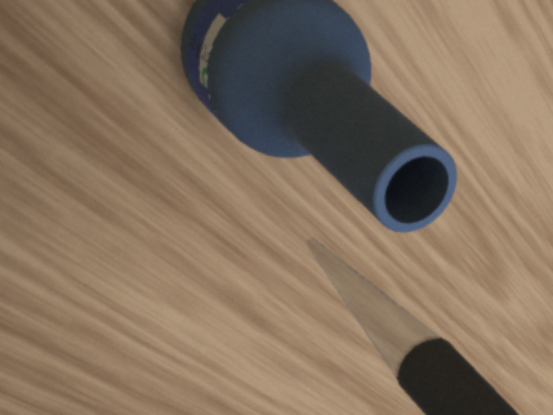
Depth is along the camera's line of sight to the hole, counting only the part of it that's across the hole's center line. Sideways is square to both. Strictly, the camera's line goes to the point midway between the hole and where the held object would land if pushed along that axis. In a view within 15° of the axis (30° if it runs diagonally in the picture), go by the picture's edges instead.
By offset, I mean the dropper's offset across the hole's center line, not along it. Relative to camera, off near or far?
Near

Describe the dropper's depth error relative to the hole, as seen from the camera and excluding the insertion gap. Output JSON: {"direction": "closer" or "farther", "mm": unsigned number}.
{"direction": "closer", "mm": 17.7}

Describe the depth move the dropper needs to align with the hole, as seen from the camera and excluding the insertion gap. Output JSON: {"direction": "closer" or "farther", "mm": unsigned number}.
{"direction": "farther", "mm": 17.7}

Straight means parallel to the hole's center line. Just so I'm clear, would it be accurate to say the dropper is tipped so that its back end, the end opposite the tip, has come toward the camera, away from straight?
No

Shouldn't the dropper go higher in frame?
Yes

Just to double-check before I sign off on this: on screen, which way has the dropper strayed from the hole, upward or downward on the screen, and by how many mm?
Downward, 21.8 mm

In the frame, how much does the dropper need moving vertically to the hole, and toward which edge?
21.8 mm, toward the top edge
